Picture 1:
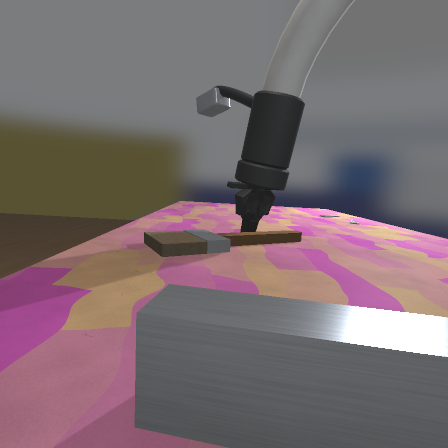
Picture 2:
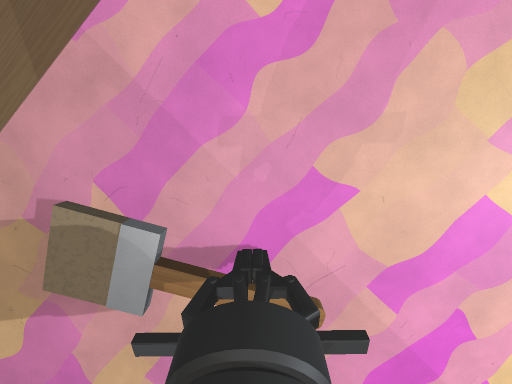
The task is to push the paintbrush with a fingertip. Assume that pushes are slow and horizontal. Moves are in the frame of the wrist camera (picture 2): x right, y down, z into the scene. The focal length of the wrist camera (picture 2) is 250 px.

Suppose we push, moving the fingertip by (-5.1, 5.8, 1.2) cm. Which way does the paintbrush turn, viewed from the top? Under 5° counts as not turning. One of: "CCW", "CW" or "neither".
CW

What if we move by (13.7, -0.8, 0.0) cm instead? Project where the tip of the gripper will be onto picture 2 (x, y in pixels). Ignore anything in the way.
(448, 244)

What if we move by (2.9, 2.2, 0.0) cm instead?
(294, 287)
